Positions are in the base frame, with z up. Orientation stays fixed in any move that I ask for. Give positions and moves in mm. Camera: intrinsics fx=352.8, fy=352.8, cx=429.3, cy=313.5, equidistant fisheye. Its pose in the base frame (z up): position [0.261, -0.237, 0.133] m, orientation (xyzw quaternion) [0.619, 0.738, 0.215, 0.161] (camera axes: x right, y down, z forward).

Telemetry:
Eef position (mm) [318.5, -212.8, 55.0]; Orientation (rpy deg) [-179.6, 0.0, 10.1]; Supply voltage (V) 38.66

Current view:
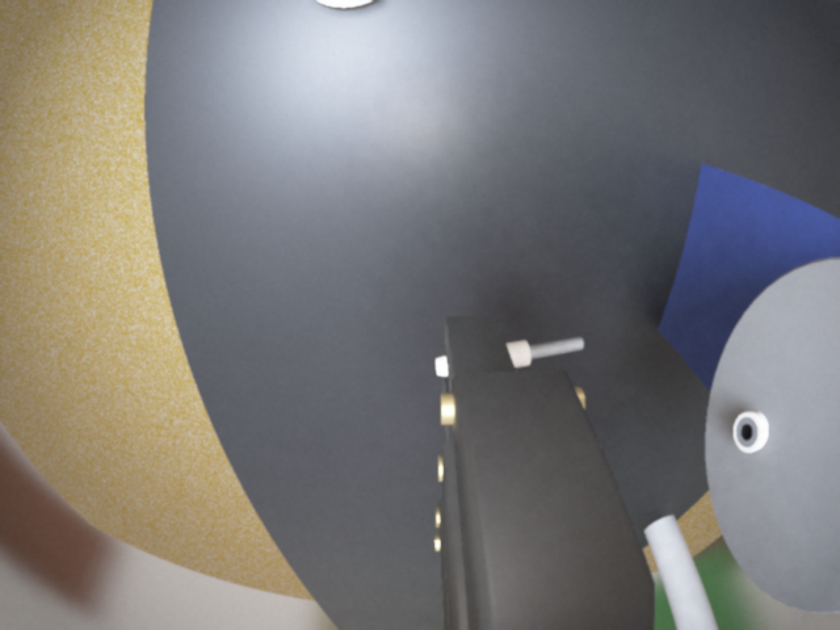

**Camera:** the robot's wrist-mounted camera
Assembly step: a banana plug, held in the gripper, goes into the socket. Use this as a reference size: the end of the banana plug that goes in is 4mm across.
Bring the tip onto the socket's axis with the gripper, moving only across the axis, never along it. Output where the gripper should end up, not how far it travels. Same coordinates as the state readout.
[319.3, -212.7, 97.9]
